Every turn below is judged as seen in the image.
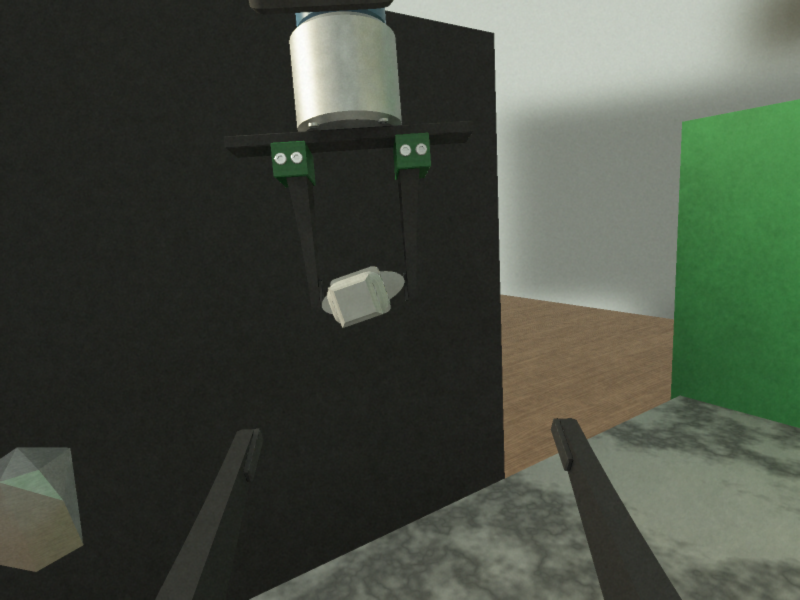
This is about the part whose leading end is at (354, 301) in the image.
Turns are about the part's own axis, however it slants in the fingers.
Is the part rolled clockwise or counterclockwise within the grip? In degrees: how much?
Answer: Counterclockwise, 15 degrees
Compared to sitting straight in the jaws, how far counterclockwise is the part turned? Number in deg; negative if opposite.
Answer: 15
